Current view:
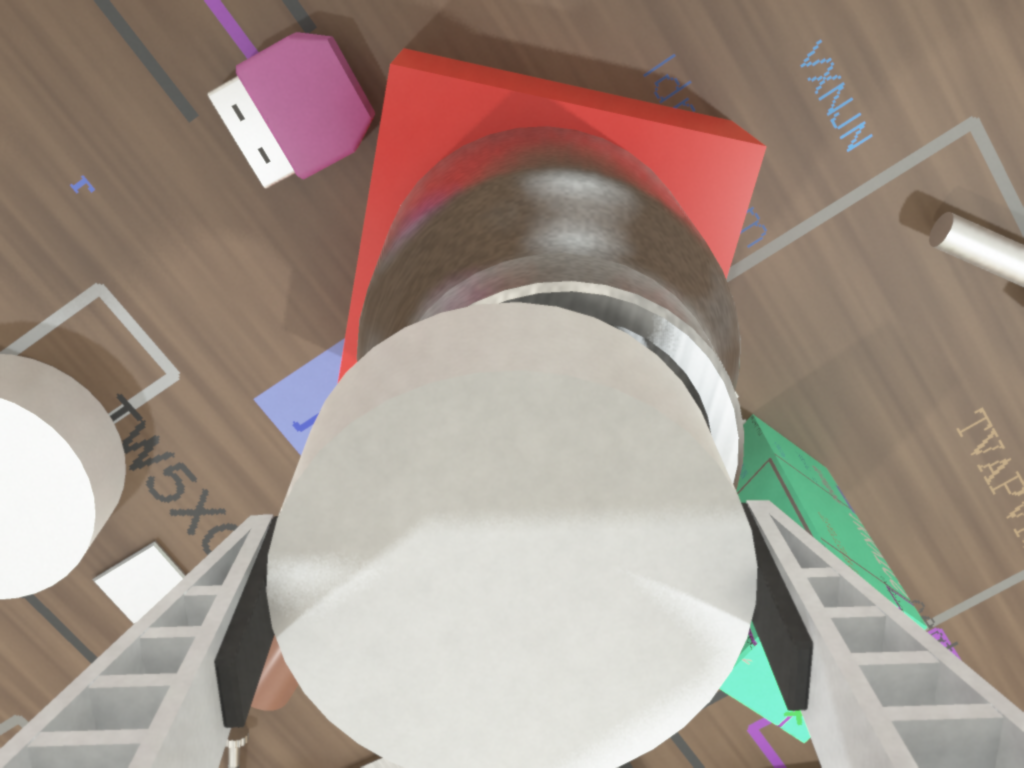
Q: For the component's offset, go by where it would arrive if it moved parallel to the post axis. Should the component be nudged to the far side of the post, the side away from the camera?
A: No
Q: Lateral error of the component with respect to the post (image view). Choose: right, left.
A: Left
